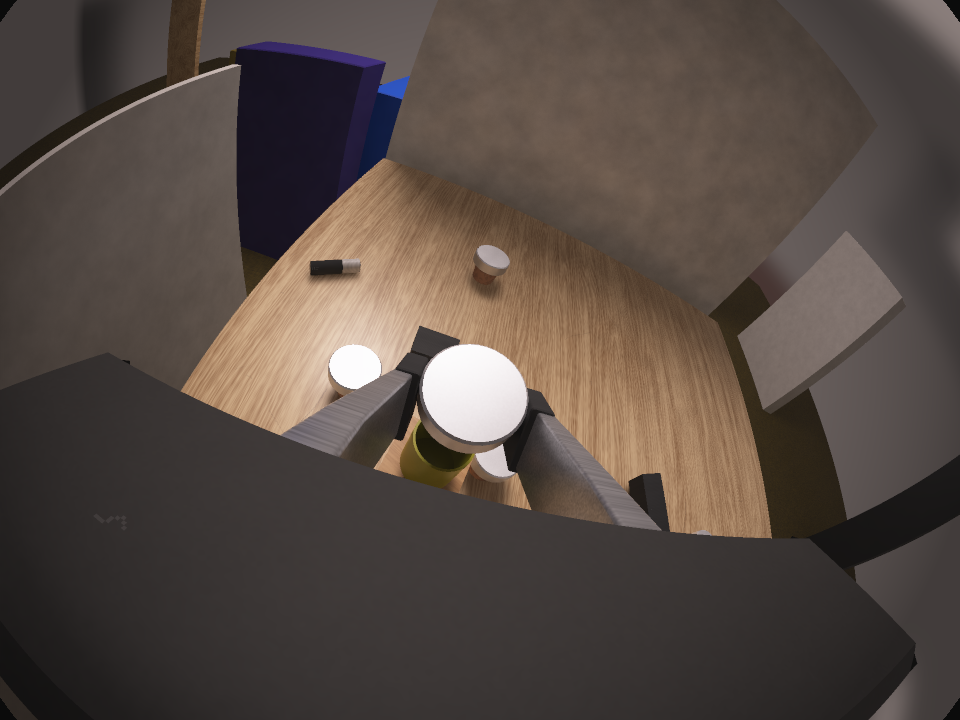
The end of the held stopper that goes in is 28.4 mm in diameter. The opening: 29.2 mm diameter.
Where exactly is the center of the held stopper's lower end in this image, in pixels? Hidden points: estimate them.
[458, 422]
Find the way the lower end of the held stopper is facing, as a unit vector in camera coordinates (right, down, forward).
[-0.24, 0.49, 0.84]
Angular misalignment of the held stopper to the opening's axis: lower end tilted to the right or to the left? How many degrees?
Right, 7 degrees
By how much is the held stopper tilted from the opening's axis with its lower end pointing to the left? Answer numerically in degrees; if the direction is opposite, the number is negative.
-7
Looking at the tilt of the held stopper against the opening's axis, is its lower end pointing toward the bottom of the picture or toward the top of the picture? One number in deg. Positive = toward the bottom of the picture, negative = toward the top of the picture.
-6
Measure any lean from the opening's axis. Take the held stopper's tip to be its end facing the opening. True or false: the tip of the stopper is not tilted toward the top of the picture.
False
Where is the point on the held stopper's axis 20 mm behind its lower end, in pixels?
[468, 405]
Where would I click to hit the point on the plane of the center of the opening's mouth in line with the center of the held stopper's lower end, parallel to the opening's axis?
[445, 440]
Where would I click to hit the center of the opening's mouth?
[445, 440]
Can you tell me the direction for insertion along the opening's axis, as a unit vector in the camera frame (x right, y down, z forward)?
[-0.36, 0.56, 0.75]
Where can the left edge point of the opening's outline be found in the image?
[415, 435]
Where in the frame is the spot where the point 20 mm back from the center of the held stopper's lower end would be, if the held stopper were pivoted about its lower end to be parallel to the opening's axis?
[474, 401]
